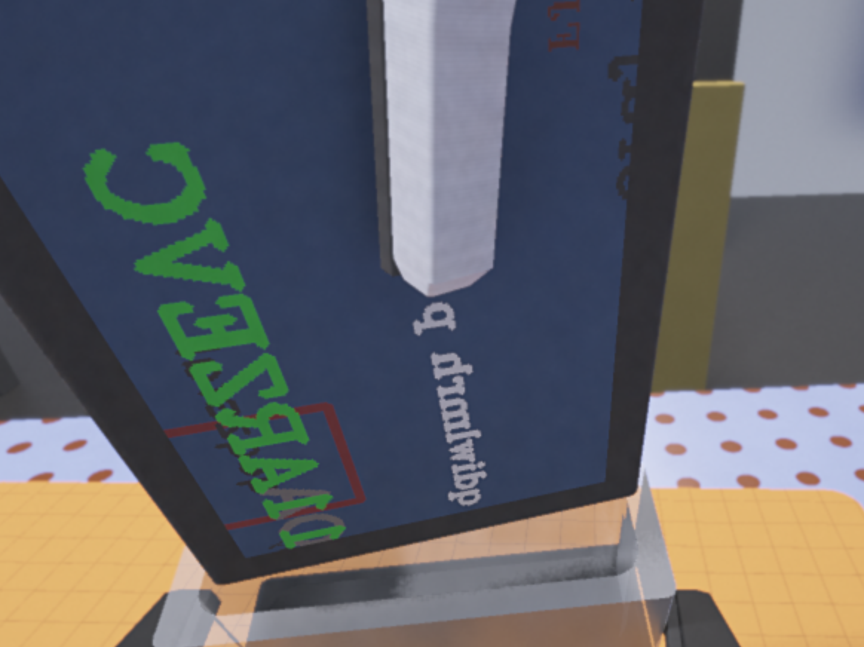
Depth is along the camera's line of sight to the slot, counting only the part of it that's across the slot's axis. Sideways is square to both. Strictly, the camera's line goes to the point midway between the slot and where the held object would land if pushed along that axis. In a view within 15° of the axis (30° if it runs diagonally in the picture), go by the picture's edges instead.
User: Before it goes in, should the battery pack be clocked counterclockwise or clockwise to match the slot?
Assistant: clockwise

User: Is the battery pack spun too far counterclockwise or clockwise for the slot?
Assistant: Counterclockwise

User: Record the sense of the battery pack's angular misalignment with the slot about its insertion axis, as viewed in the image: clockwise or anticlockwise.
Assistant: anticlockwise

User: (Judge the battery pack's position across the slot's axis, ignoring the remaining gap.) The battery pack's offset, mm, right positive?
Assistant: 2.5 mm

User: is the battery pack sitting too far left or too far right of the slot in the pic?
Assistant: too far right

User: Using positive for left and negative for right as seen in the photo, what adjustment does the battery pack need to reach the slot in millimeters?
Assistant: +2.5 mm

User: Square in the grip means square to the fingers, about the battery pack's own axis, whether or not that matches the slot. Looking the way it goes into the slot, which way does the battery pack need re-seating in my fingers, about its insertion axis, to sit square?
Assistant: Counterclockwise

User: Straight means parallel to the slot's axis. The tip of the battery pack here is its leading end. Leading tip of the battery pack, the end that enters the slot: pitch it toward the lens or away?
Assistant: Away
